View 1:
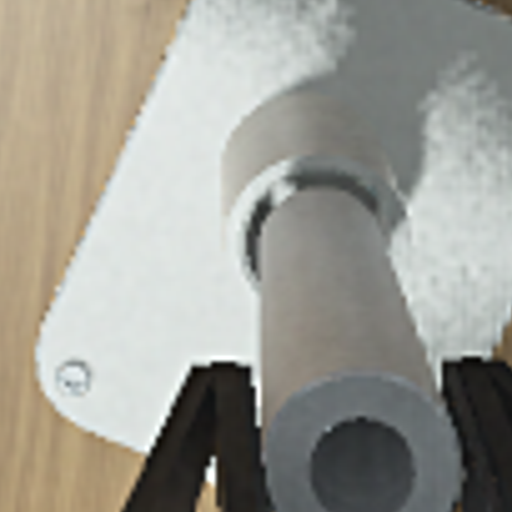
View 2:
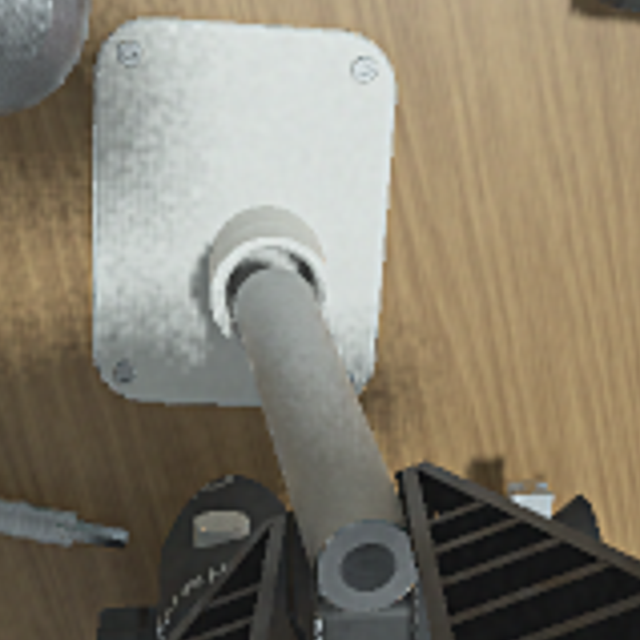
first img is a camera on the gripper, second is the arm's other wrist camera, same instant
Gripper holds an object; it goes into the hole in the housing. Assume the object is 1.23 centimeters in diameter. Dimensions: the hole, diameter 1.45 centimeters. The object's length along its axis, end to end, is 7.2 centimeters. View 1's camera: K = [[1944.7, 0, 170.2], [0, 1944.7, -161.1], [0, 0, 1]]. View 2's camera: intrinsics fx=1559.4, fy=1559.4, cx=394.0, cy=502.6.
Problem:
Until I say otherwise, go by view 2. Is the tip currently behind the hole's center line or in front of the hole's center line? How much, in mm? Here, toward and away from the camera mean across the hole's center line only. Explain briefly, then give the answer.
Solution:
View 2: tip at (274, 305), hole at (272, 297)
View 1: tip at (320, 250), hole at (318, 244)
Let g be the gap along the axis, d the offset away from view 2's camera, and s the offset to the right in view 2
s ≈ 0.1 mm
In view 2 it looks 1.2 mm out along the axis: 0.26 g + 0.96 d = 1.2
In view 1 it looks 0.5 mm out along the axis: 0.35 g - 0.86 d - 0.38 s = 0.5
Solving: g = 2.8 mm, d = 0.5 mm
=> Behind, 0.5 mm

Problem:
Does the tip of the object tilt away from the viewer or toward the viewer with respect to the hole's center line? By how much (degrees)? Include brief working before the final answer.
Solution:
Tip at (274, 305)
50 mm back along its center line: (333, 468)
If it were straight, that would be at (293, 416)
The difference has a component of 60.6 px away from the viewer
At about 7.65 px/mm, that's 60.6 / 7.65 = 7.9 mm
Its tail end leans asin(7.9 / 50) = 9° that way, so its tip points toward the viewer
=> Toward, 9°

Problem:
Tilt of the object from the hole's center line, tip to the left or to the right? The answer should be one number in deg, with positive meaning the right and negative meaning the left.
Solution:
-4
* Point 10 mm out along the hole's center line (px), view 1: (326, 282)
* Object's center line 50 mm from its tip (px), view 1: (344, 378)
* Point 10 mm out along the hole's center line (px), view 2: (275, 315)
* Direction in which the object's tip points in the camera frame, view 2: [-0.21, -0.51, 0.84]
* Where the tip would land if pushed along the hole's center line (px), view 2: (273, 300)
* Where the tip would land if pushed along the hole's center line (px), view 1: (318, 239)

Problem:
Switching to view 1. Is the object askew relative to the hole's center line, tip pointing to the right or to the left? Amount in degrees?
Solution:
0°
